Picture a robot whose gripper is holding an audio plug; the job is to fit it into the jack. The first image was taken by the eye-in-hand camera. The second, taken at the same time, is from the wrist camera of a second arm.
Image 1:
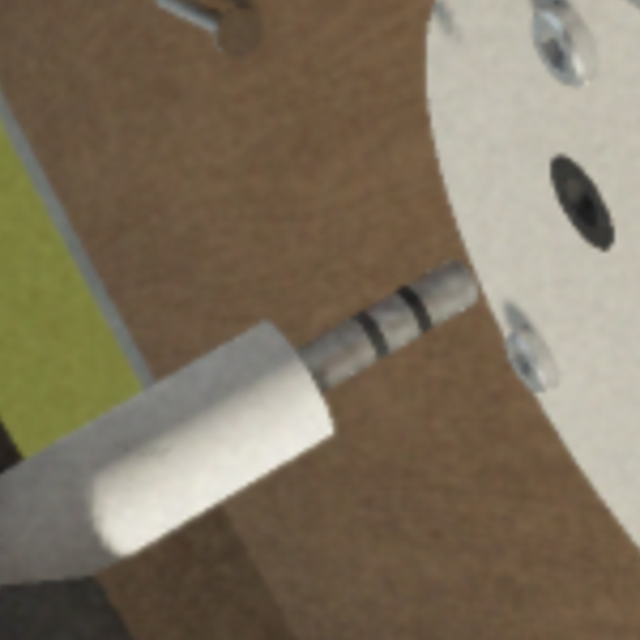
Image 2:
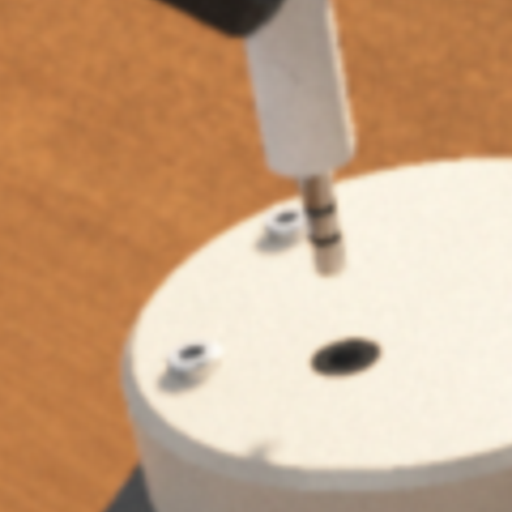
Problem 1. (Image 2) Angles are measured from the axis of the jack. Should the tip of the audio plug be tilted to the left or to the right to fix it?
The tip should be tilted to the right.

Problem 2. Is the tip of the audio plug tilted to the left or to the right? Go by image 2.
The tip is tilted to the left.
